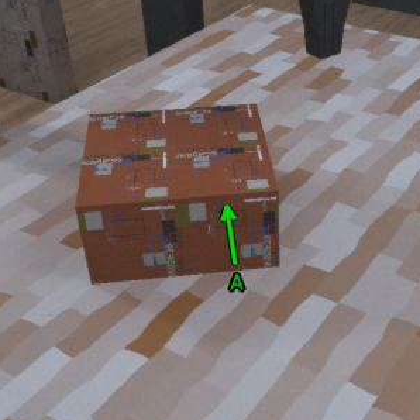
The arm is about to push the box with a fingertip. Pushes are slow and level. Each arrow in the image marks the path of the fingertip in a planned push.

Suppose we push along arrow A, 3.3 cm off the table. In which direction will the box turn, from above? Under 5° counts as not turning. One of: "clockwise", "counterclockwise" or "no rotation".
counterclockwise
